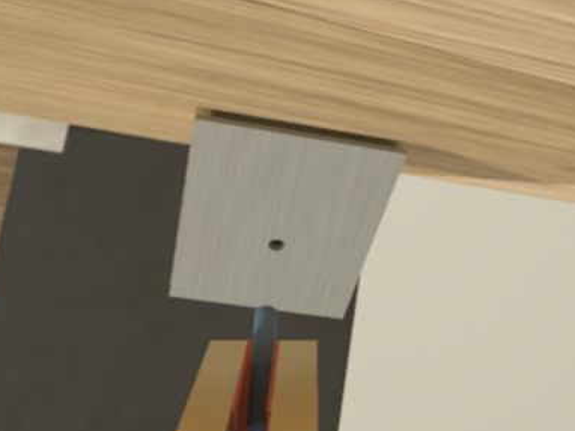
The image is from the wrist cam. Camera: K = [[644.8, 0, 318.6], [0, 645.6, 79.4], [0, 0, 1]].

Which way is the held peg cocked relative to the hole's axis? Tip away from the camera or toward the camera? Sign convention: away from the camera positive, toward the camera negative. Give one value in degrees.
+2
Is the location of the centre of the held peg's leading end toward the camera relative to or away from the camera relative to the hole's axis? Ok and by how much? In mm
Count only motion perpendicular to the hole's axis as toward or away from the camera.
Toward, 44.5 mm
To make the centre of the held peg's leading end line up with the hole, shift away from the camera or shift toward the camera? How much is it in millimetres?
Away, 44.5 mm
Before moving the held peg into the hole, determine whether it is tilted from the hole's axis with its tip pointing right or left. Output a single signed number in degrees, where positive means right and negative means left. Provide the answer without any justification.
-1
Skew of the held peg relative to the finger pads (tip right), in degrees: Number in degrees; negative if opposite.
-1
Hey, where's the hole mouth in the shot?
[276, 245]
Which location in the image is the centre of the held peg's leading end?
[266, 312]
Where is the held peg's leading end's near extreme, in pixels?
[266, 305]
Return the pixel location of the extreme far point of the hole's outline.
[276, 250]
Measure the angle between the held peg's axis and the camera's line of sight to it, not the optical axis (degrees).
52°
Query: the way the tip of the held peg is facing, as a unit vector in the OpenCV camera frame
[-0.02, -0.53, 0.85]
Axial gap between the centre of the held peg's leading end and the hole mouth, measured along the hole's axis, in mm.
60.3 mm
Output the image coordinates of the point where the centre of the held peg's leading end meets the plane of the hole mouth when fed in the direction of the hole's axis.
[277, 151]
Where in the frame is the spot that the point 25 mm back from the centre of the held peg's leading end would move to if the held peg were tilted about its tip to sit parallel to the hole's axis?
[259, 413]
